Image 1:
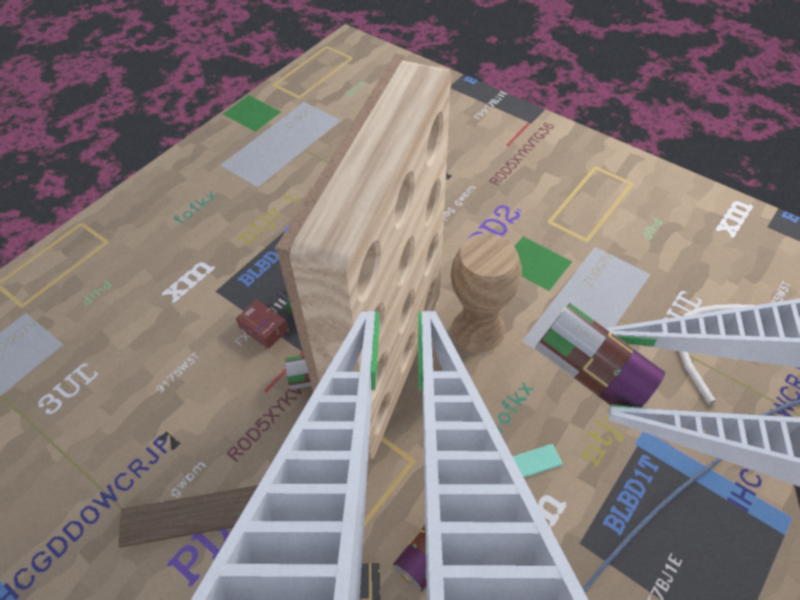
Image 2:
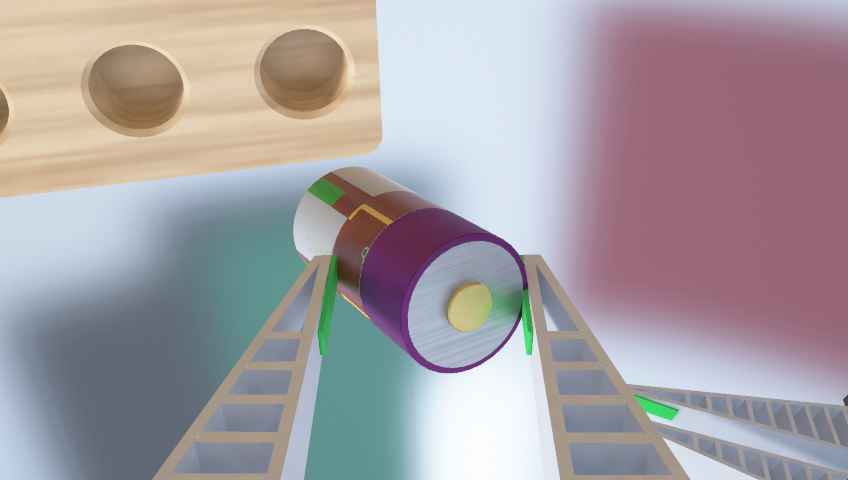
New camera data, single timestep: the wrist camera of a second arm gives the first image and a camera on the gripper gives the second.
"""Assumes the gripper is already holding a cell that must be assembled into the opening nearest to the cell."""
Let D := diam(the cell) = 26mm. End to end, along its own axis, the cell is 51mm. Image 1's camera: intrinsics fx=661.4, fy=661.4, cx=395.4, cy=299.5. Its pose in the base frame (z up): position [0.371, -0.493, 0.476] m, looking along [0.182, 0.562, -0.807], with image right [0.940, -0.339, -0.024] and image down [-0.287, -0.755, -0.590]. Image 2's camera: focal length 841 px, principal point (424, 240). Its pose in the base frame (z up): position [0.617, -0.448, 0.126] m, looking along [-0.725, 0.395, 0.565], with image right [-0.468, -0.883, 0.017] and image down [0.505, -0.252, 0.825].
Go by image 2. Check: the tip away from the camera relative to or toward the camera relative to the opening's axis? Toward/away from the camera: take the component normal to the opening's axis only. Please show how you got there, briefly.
Image 2: tip at (348, 223), opening at (305, 73)
Image 1: tip at (551, 325), opening at (369, 271)
Let g be the gap along the axis, d the offset away from image 2's camera, and s the offset to the right in image 2
s ≈ 1.4 mm
In image 2 it looks 33.5 mm out along the axis: 0.39 g + 0.92 d - 0.01 s = 33.5
In image 1 it looks 84.9 mm out along the axis: 0.96 g - 0.24 d - 0.13 s = 84.9
Solving: g = 88.4 mm, d = -1.0 mm
So: Toward
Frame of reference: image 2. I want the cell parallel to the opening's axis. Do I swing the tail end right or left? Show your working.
Tip at (348, 223)
50 mm back along its center line: (467, 305)
If it were straight, that would be at (387, 377)
The difference has a component of 94.4 px right
At about 5.78 px/mm, that's 94.4 / 5.78 = 16.3 mm
Its tail end leans asin(16.3 / 50) = 19° that way, so its tip points left
So: Left
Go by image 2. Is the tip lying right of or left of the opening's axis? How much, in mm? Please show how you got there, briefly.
Tip at (348, 223), opening at (305, 73)
Gap along the axis ≈ 88.1 mm
Pushed straight in, it lands at (308, 69)
Its miss has a component of 4.6 px right
Scale that way ≈ 3.28 px/mm
Offset = 4.6 / 3.28 = 1.4 mm
So: Right, 1.4 mm
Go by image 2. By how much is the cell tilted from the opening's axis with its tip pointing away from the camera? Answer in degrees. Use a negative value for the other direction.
+10
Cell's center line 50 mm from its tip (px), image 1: (646, 395)
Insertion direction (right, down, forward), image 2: [-0.21, -0.55, 0.81]
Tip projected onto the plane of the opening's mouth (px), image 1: (368, 274)
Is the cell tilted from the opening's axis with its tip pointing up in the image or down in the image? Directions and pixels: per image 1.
Up
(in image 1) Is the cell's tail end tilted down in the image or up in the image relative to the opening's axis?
Down
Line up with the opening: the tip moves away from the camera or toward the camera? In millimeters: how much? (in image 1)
Toward, 0.2 mm
